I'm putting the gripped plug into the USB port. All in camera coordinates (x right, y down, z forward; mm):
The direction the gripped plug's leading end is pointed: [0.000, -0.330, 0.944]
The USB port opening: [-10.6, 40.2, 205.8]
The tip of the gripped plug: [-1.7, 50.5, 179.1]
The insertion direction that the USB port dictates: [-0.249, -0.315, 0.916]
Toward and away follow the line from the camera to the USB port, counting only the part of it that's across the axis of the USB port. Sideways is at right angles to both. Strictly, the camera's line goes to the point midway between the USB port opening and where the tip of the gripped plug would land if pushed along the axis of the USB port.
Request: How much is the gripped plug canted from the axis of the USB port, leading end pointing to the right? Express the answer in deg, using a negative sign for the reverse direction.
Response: 13.7

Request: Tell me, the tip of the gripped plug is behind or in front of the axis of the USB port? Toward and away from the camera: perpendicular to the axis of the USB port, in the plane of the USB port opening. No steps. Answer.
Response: behind

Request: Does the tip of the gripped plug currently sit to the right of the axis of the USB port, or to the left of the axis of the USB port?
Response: right
